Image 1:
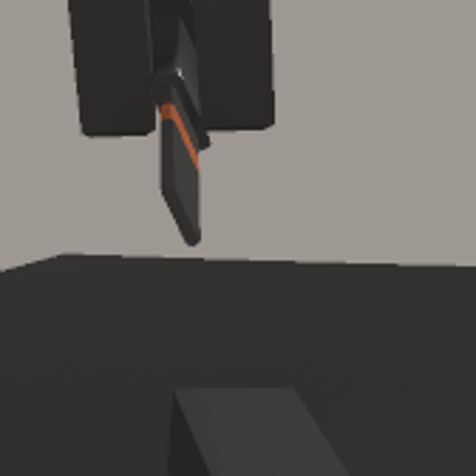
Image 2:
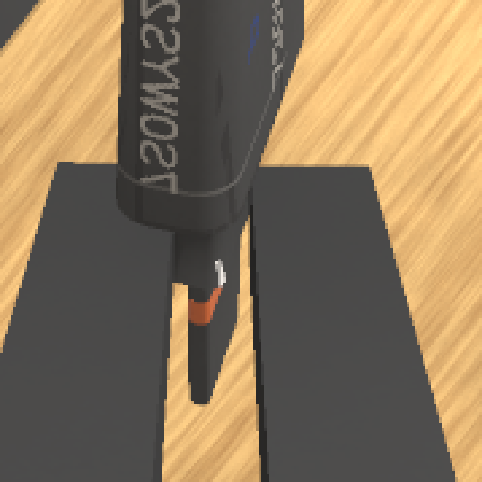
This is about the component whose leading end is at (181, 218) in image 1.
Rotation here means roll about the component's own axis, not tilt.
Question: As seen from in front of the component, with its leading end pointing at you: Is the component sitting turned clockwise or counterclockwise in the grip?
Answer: counterclockwise
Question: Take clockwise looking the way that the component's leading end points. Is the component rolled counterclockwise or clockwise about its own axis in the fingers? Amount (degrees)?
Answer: clockwise, 15°
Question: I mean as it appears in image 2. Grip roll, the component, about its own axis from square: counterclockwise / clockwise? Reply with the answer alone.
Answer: clockwise
